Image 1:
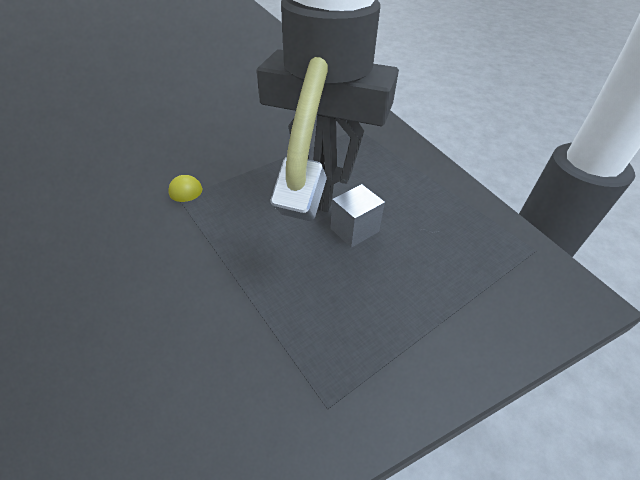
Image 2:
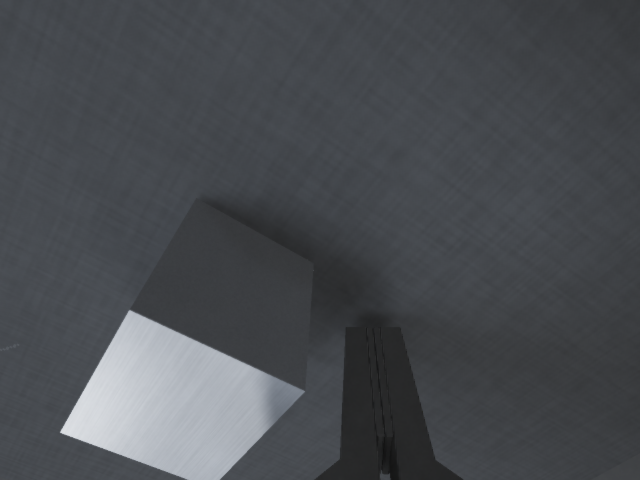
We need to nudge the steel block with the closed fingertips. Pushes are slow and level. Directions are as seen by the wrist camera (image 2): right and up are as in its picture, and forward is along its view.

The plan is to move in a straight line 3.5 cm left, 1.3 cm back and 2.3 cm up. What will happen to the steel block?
It slides, and turns counterclockwise by about 45° (seen from above).

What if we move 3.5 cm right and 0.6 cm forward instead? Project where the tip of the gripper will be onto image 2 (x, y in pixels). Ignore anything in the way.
[491, 341]

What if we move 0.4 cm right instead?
[387, 346]

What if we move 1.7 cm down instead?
[372, 410]
